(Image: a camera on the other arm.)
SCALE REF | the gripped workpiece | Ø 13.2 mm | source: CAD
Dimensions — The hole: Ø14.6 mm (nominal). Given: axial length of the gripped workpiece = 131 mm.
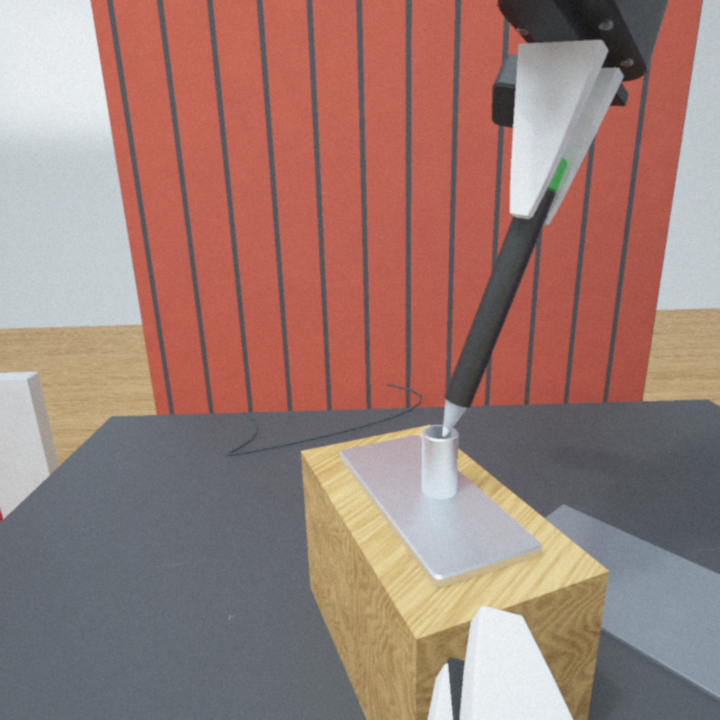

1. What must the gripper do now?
Swing the gripped workpiece's rear end 18 deg to the left and 4 deg toward the viewer, pivoting on its bottom. Move the gripped workpiece 1.8 mm to the left and 4.5 mm away from the viewer. Then slide it straight in.

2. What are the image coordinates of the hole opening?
(440, 432)

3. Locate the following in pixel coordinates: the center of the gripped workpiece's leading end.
(443, 435)

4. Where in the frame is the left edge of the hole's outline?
(425, 431)

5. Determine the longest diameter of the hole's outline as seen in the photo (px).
30 px

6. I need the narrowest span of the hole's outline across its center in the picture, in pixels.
13 px

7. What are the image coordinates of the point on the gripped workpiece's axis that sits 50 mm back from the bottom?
(481, 339)

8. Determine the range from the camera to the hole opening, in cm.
26.6 cm

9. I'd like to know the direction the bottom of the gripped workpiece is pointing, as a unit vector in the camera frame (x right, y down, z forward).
[-0.29, 0.91, 0.29]

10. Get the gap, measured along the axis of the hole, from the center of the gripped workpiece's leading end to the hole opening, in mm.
0.4 mm

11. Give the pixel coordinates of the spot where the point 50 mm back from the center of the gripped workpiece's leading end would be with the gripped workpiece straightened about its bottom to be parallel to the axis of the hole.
(446, 335)

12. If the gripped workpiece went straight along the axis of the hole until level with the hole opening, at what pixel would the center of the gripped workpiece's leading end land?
(443, 436)
